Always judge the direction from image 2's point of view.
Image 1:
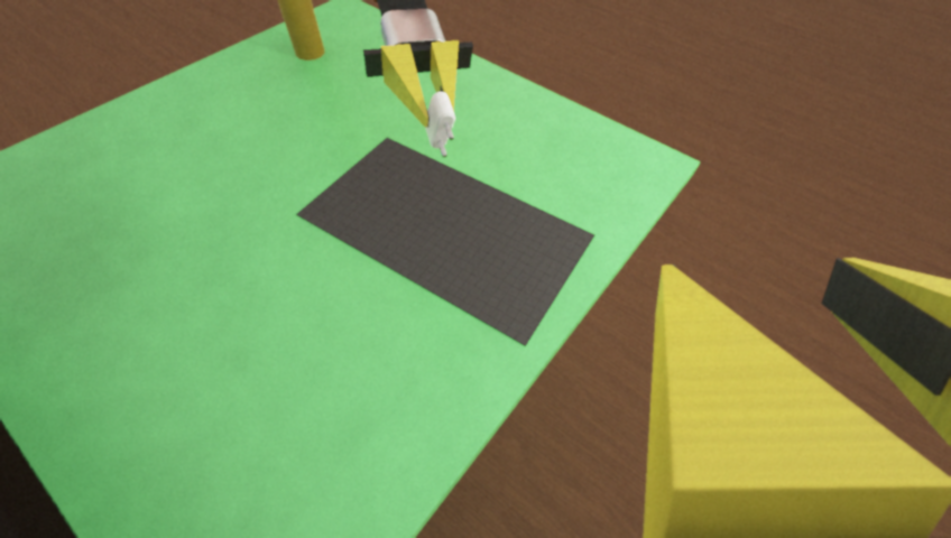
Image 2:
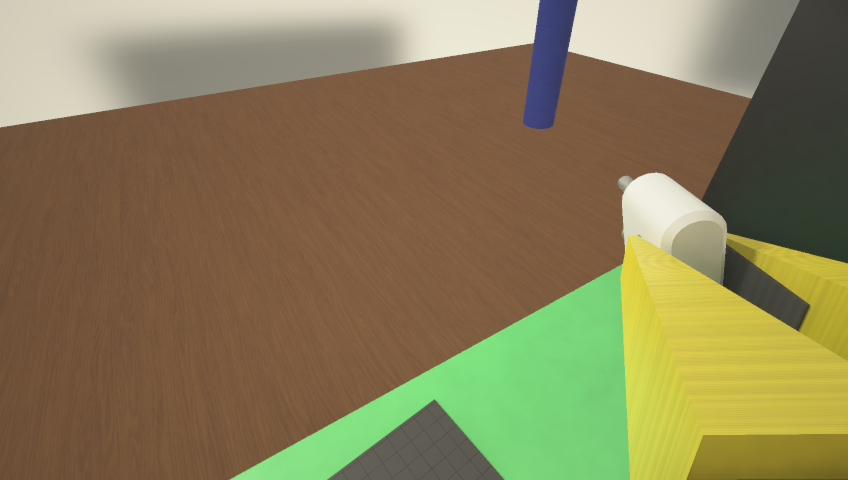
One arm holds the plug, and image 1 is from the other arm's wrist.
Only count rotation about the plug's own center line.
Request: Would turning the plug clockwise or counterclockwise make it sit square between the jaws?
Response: clockwise
